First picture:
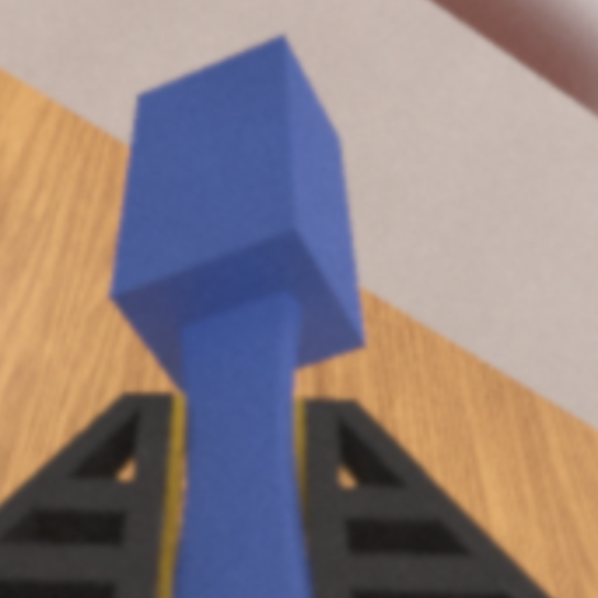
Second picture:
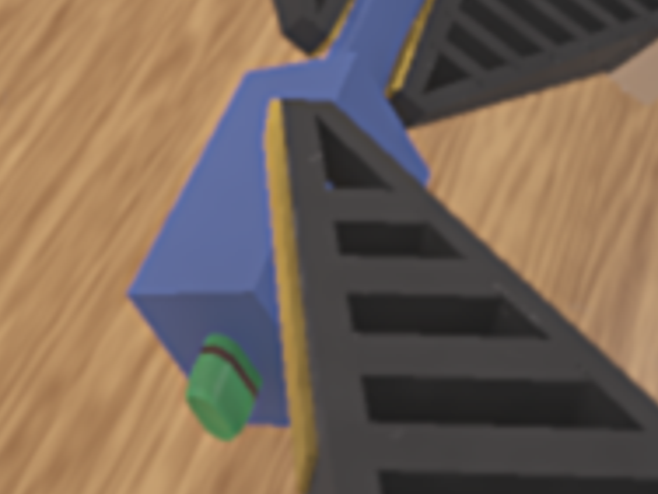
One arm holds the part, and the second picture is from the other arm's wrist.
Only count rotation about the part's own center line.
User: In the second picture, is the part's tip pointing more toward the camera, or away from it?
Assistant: toward
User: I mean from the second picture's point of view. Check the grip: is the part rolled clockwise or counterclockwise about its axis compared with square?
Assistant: clockwise
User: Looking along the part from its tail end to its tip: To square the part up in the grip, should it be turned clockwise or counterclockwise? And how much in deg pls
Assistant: 27 degrees clockwise
